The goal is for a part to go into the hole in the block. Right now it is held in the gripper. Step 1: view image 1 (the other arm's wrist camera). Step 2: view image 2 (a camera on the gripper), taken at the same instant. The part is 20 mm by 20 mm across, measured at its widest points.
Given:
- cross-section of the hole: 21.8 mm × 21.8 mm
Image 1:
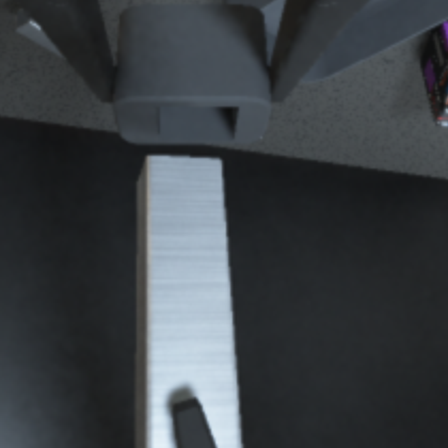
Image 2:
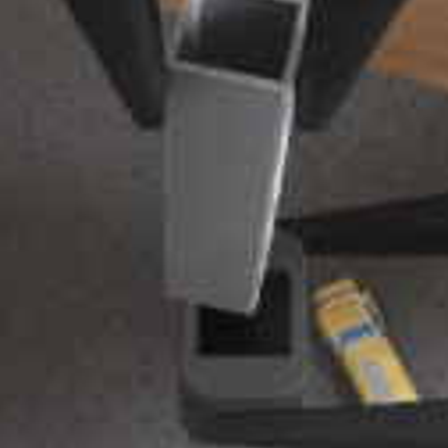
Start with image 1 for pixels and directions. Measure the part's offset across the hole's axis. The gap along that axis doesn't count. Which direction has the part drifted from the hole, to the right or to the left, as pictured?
It has drifted to the left.
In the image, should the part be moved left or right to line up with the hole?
Right
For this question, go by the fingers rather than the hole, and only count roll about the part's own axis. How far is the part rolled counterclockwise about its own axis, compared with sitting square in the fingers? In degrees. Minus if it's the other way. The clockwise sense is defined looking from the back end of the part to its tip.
-12
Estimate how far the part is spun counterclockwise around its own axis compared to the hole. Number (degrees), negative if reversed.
-12
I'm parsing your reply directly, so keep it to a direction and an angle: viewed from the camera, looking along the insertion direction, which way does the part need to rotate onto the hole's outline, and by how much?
counterclockwise 12°
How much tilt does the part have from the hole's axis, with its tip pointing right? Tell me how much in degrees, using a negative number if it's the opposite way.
-2
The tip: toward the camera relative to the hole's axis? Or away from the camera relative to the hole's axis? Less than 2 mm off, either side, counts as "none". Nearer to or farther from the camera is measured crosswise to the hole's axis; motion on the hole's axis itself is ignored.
away
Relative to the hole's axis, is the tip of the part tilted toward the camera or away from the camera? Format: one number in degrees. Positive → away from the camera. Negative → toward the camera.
2
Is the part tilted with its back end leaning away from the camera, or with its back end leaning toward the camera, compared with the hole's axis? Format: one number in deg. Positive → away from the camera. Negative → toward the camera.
-2
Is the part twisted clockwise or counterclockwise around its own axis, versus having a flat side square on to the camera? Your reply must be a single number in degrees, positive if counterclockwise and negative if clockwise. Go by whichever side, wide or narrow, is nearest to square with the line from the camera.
-11
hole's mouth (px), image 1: (196, 124)
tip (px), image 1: (178, 172)
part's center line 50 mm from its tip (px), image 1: (183, 375)
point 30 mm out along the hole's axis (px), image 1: (197, 233)
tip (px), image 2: (218, 265)
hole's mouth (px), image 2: (243, 311)
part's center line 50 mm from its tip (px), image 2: (230, 134)
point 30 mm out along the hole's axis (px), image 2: (246, 242)
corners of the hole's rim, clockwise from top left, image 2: (197, 268), (290, 269), (292, 357), (194, 355)
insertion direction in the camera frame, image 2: [-0.02, 0.63, 0.78]
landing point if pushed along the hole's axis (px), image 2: (218, 290)
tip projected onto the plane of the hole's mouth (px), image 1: (178, 133)
